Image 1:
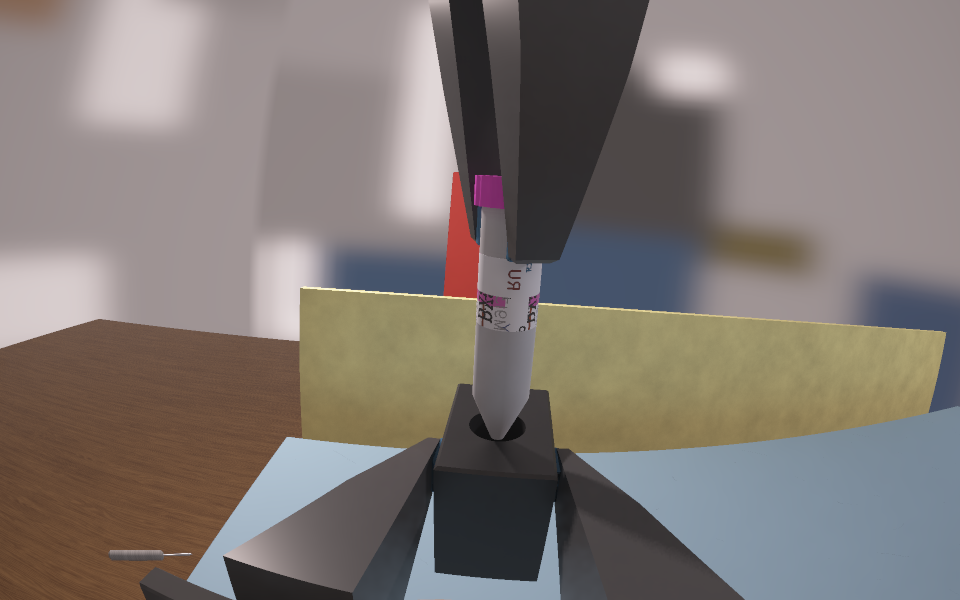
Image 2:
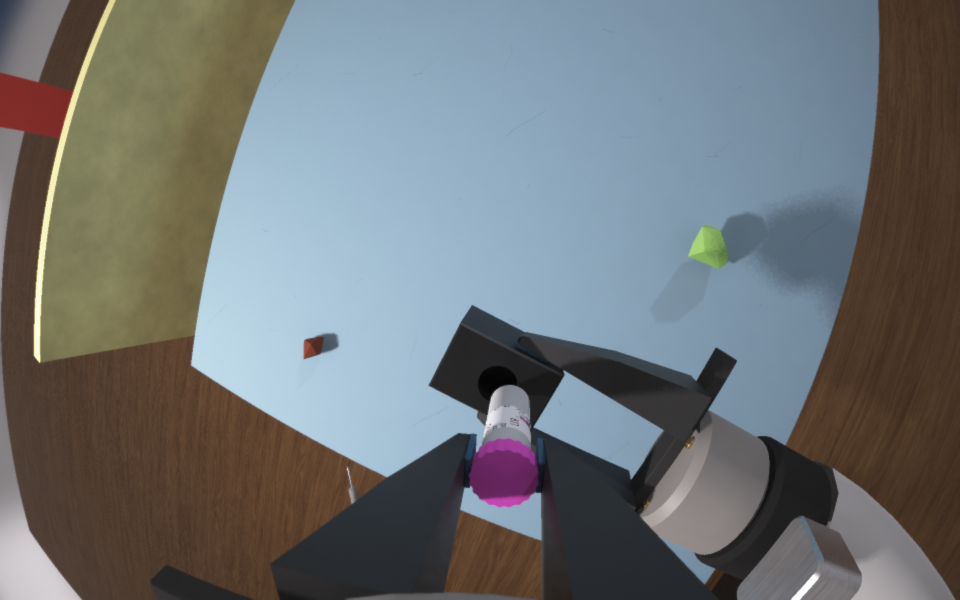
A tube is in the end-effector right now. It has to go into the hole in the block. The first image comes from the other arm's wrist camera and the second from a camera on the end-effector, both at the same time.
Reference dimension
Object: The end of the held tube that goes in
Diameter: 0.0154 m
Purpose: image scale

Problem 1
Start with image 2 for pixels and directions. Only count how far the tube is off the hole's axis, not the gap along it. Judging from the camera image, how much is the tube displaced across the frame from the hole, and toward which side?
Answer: 5.8 mm toward the right

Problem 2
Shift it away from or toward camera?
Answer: Toward

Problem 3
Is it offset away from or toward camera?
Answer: Away

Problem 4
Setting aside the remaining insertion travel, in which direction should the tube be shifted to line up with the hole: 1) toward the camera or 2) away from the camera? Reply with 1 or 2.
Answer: 1
